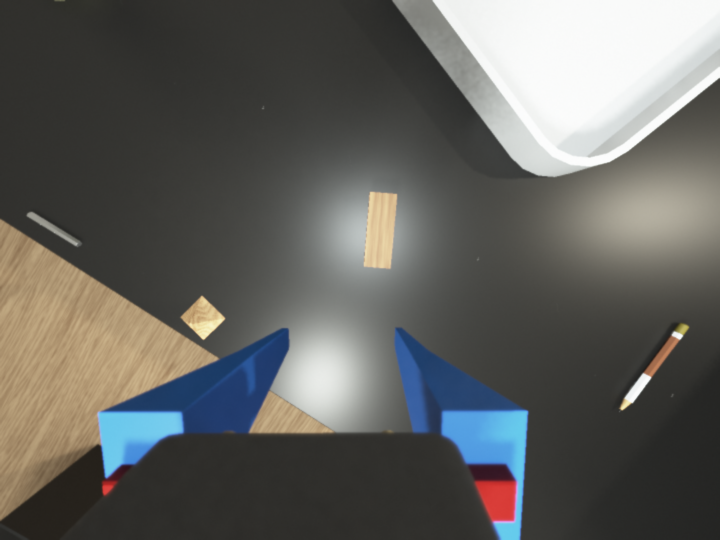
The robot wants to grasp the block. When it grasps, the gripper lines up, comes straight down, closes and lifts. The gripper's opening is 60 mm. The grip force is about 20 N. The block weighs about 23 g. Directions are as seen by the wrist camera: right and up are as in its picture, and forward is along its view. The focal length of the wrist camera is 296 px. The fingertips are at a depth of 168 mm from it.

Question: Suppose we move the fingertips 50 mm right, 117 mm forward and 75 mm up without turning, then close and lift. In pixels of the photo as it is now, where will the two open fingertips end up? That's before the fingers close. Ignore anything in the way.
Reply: (369, 232) and (431, 231)

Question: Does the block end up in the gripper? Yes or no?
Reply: No

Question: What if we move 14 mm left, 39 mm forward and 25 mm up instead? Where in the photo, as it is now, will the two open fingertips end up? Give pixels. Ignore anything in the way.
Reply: (283, 289) and (368, 289)

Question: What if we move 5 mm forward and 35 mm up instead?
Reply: (291, 275) and (393, 275)

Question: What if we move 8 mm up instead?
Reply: (289, 323) and (394, 323)

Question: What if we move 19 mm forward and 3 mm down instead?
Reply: (296, 335) and (391, 335)
